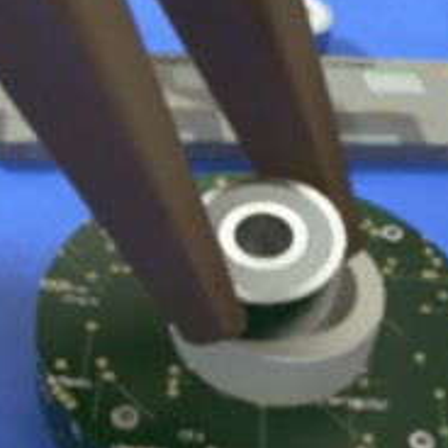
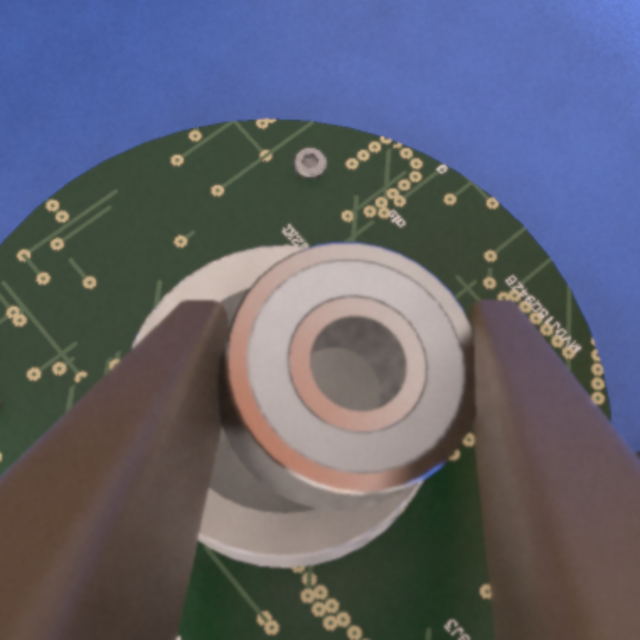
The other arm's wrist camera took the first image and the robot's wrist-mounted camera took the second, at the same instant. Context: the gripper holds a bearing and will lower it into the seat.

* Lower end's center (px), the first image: (261, 276)
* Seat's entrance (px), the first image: (281, 279)
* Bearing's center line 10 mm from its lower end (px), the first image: (263, 242)
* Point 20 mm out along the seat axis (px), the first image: (299, 199)
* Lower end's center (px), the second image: (336, 390)
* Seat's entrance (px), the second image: (286, 393)
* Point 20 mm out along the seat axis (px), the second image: (281, 345)
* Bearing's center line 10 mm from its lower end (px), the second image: (355, 367)
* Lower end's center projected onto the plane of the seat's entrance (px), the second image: (335, 399)
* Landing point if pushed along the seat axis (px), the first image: (258, 292)
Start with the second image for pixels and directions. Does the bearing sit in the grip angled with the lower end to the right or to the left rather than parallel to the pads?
Left
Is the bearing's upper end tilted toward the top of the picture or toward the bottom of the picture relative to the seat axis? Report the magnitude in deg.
0 degrees
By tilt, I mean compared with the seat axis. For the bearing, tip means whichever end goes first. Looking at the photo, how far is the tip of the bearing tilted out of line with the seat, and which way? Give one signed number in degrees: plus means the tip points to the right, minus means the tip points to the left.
-10°
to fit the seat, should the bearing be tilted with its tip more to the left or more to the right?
right
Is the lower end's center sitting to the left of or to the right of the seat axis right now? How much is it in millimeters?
Right, 6 mm
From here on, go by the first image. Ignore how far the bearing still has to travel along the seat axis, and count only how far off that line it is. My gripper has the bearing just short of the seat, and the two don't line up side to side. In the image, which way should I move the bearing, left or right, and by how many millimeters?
Right, 4 mm
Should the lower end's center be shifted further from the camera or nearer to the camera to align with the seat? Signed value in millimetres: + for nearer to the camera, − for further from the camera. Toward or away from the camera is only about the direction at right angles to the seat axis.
-5
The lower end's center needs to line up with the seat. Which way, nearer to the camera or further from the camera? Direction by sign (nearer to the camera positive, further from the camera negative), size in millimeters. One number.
-5
